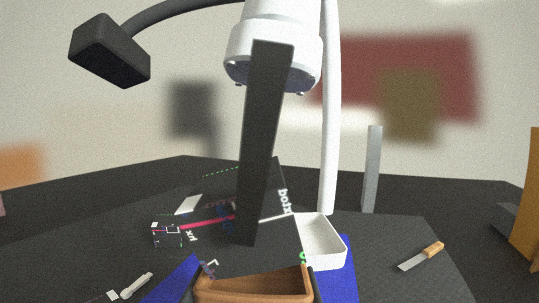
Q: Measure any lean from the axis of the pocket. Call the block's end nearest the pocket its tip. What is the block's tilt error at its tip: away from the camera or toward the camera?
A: The tip is off by 9° away from the camera.
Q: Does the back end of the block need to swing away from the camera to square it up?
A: Yes
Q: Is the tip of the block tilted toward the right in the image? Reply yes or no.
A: yes
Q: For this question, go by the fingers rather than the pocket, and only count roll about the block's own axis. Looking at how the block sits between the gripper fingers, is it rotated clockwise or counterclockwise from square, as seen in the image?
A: Clockwise
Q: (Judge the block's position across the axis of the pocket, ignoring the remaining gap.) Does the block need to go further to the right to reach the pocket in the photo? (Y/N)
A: N
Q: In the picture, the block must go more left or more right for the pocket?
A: More left
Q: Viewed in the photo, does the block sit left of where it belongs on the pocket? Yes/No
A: No
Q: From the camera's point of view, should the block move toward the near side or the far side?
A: Toward the near side.
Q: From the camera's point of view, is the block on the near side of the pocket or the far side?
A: The far side.
